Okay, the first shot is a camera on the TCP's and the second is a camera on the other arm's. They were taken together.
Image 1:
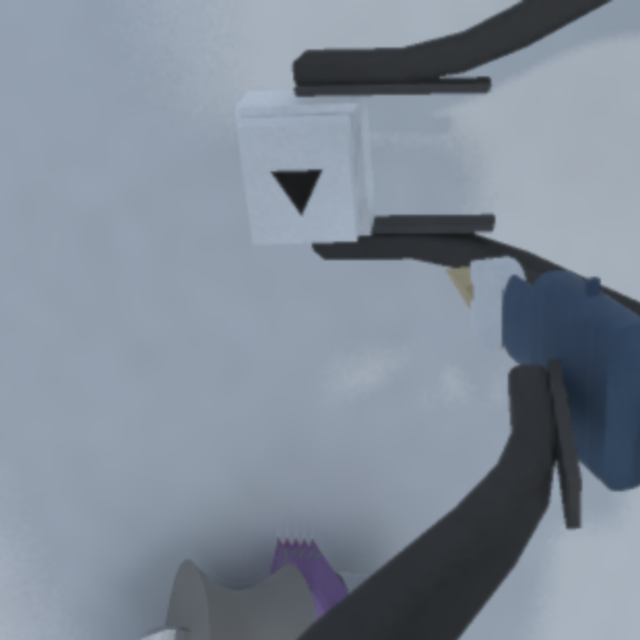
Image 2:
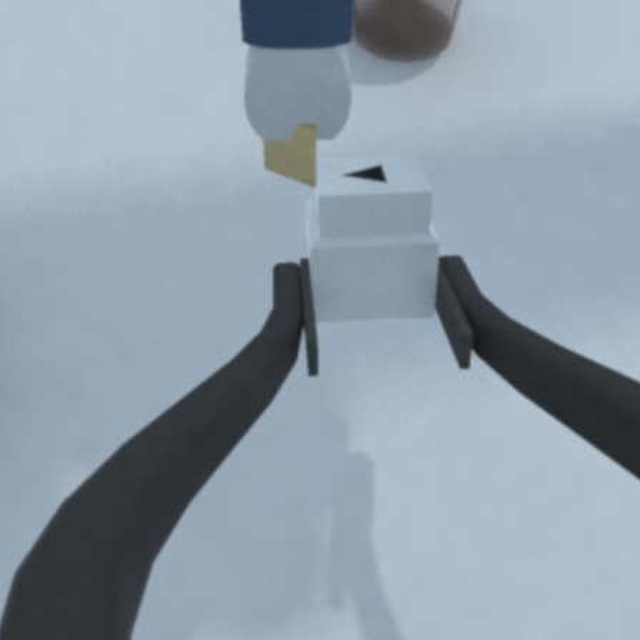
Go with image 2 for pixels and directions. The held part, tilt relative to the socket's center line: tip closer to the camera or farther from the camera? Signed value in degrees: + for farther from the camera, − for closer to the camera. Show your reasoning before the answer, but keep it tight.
If it were straight, the held part would be seen about 69° from end-on
It's seen about 49° from end-on
Its rear end leans 69 - 49 = 20° closer to the camera, so its tip points farther from the camera
So: 20

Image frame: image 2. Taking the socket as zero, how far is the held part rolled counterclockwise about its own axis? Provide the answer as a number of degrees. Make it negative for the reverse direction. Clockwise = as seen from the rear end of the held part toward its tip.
-2

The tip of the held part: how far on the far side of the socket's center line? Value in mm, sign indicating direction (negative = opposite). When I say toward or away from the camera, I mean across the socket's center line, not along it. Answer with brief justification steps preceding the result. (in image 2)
Image 2: tip at (298, 169), socket at (369, 174)
Image 1: tip at (468, 280), socket at (298, 185)
Let g be the gap along the axis, d the offset away from image 2's camera, and s the offset to the right in image 2
s ≈ -10.8 mm
In image 2 it looks 0.6 mm out along the axis: 0.93 g + 0.36 d + 0.01 s = 0.6
In image 1 it looks 29.5 mm across the axis (right is positive): -0.89 d - 0.46 s = 29.5
Solving: g = 11.4 mm, d = -27.6 mm
So: -27.6

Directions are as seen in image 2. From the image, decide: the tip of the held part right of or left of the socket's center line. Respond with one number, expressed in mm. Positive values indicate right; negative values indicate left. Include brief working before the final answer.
Tip at (298, 169), socket at (369, 174)
Gap along the axis ≈ 11.5 mm
Pushed straight in, it lands at (300, 247)
Its miss has a component of 68.7 px left
Scale that way ≈ 6.38 px/mm
Offset = 68.7 / 6.38 = 10.8 mm
So: -10.8
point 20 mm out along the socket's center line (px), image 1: (281, 220)
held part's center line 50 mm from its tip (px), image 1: (608, 392)
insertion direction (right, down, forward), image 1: [-0.02, -0.52, 0.85]
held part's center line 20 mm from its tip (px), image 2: (297, 32)
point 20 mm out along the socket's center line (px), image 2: (372, 50)
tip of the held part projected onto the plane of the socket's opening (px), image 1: (467, 258)
